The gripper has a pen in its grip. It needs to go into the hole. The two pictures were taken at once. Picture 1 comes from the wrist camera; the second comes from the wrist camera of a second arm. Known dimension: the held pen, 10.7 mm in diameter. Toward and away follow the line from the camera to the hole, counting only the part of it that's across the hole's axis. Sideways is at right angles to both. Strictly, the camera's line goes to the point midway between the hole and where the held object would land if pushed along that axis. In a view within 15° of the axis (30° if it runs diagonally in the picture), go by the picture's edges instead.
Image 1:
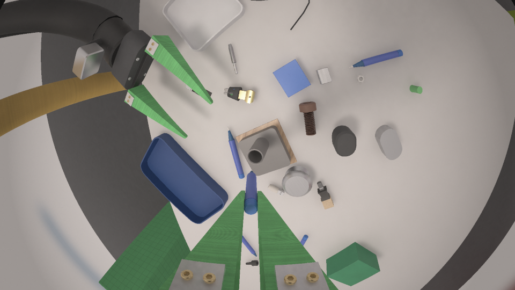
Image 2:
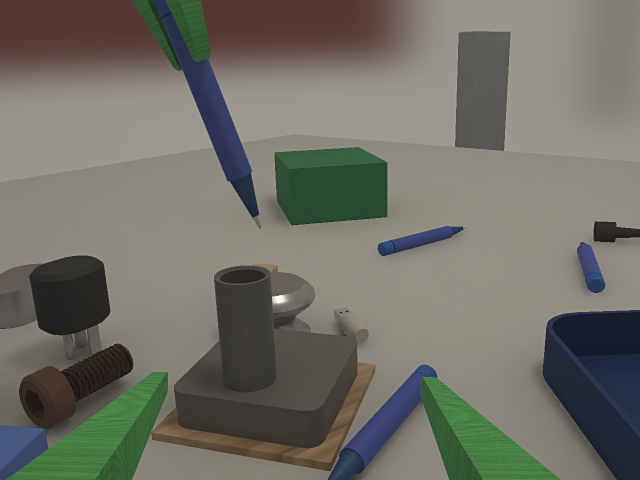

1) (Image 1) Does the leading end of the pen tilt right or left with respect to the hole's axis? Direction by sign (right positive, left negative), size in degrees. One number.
-7.4

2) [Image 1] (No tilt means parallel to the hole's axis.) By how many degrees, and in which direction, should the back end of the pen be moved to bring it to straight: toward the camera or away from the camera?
16.4°, away from the camera

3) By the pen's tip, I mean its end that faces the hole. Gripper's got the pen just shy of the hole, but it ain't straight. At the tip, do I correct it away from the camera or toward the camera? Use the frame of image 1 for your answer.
Toward

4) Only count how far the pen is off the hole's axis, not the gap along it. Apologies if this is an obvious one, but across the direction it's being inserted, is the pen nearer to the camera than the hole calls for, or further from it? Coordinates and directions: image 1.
further

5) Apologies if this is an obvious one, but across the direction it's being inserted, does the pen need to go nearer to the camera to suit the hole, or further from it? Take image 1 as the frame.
nearer
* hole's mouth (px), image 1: (254, 157)
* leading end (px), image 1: (251, 170)
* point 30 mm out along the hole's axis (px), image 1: (249, 167)
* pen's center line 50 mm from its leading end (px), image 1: (251, 186)
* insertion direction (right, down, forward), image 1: [0.21, -0.39, 0.90]
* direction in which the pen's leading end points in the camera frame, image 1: [-0.03, -0.21, 0.98]
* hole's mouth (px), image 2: (242, 274)
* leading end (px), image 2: (260, 228)
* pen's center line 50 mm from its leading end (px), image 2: (213, 109)
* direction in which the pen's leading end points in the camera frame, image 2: [0.34, 0.91, 0.25]
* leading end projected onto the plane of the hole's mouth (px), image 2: (263, 267)
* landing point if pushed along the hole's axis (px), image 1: (254, 164)

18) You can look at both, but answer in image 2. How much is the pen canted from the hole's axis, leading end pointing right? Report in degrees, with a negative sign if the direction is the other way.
17.6

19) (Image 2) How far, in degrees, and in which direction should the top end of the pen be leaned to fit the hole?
17.6° to the right
